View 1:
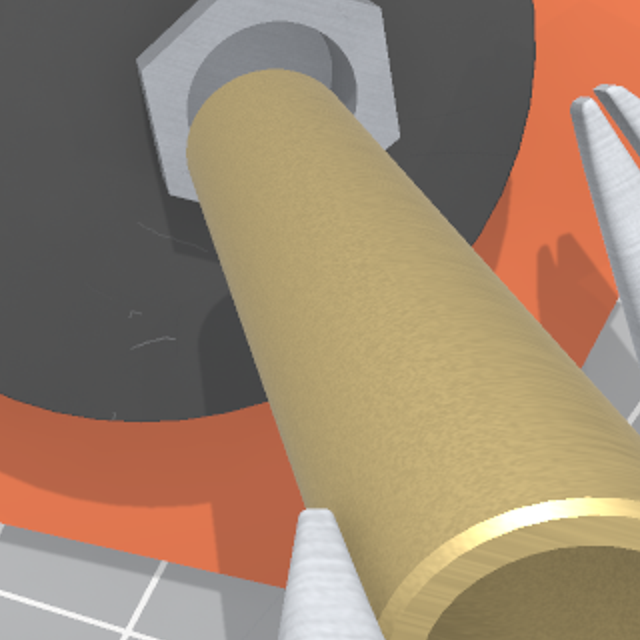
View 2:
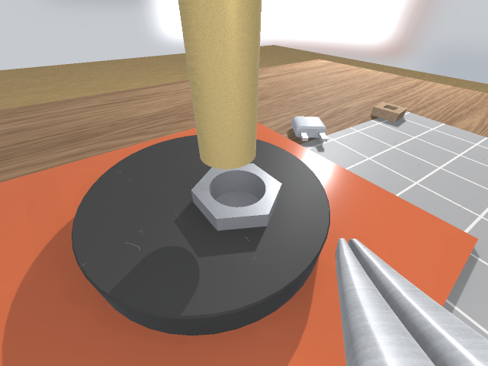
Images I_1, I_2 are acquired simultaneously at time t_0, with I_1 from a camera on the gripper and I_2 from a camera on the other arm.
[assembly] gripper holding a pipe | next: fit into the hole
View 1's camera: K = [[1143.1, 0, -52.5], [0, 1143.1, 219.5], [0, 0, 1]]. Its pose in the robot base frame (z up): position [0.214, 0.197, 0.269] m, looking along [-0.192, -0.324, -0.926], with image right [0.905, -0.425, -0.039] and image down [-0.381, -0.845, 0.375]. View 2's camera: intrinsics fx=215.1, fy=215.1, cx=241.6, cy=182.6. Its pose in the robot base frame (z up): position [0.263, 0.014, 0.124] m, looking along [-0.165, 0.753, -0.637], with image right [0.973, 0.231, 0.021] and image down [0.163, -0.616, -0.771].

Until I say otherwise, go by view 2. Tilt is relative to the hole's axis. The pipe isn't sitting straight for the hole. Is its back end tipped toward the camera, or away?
Away
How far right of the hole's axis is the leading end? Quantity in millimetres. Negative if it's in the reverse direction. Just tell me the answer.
-5.4
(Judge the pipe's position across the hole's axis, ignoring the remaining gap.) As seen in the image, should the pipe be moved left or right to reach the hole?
Right
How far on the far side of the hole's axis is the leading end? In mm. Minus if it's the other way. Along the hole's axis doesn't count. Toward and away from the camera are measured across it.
1.8
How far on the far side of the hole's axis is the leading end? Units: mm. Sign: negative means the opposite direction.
1.8
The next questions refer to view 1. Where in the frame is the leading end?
(268, 148)
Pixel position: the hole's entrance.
(271, 104)
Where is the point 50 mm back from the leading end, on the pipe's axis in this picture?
(327, 249)
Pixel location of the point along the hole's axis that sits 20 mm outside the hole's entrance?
(294, 134)
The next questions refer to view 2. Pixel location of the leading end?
(228, 153)
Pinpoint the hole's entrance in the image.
(237, 186)
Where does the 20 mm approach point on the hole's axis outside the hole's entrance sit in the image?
(237, 159)
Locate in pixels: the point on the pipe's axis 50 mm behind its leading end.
(222, 47)
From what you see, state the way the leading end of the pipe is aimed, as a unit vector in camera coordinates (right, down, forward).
[0.00, 0.80, 0.60]
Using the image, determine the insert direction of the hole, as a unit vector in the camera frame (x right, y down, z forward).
[-0.02, 0.77, 0.64]
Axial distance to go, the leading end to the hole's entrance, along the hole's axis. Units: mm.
22.6 mm
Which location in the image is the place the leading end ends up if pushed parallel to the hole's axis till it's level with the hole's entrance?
(228, 185)
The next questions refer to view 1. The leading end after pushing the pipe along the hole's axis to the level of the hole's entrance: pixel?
(244, 114)
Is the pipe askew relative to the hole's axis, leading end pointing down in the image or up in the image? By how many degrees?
Down, 1°
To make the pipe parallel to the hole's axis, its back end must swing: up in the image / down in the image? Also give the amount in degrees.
Down, 1°
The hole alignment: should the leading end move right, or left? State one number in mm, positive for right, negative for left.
5.3
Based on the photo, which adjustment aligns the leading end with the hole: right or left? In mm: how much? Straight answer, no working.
Right, 5.3 mm
